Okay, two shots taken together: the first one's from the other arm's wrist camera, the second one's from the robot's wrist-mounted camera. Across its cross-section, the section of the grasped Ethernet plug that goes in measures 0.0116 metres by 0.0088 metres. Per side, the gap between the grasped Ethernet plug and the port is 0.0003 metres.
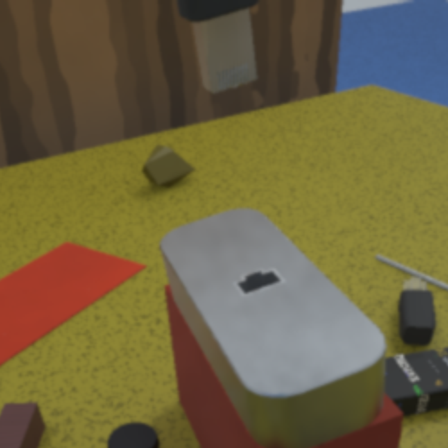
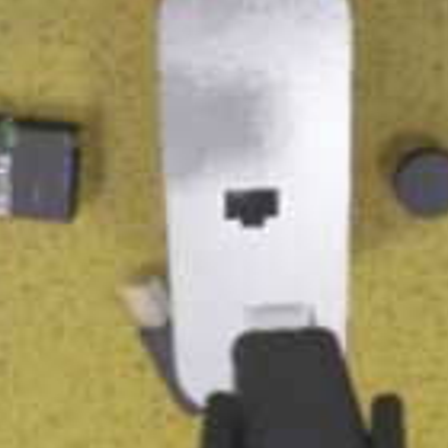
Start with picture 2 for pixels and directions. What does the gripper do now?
It's lined up and straight, so slide it straight in.
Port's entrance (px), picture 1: (259, 282)
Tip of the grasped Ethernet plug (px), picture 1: (230, 83)
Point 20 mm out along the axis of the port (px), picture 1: (250, 222)
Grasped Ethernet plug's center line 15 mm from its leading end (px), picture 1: (219, 10)
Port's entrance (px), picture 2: (252, 203)
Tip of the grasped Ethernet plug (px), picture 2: (276, 320)
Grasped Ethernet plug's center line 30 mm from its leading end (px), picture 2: (296, 416)
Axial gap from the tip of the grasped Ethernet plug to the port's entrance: 55.9 mm
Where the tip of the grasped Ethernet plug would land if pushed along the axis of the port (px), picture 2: (252, 204)
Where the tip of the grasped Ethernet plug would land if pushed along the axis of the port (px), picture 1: (258, 282)
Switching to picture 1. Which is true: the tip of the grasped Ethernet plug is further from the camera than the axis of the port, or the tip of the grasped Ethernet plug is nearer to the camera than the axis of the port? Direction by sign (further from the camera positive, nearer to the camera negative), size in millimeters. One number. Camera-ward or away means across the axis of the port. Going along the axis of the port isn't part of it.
0.0
